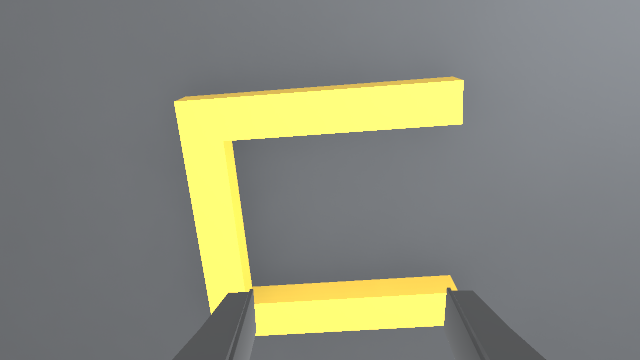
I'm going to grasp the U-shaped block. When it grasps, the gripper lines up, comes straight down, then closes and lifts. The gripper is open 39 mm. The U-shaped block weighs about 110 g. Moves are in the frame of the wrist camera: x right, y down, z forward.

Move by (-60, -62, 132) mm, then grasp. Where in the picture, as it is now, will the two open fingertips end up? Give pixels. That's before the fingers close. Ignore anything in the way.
(173, 110) and (251, 109)

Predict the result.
A finger hits the U-shaped block on the way in.
